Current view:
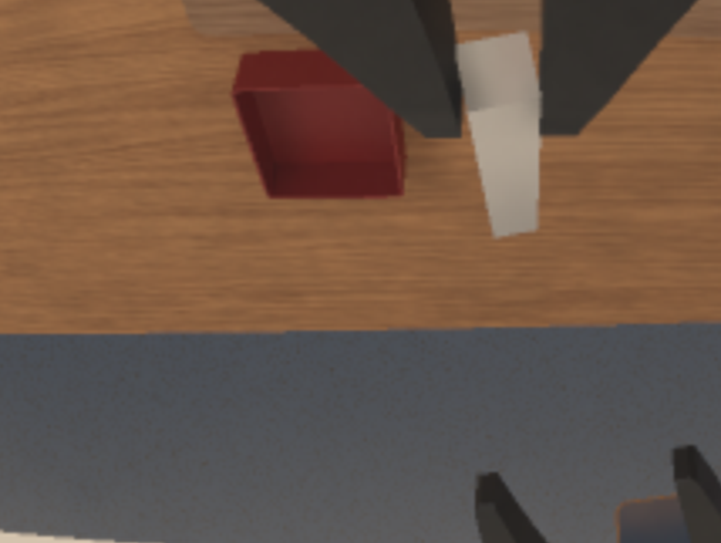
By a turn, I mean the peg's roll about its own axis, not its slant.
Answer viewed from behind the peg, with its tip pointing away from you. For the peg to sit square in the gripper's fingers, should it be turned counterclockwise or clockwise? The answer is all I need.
Clockwise
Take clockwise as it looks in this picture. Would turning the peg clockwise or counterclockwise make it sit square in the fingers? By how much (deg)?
Clockwise, 11°
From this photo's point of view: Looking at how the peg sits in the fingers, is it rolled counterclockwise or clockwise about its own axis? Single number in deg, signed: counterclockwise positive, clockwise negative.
11
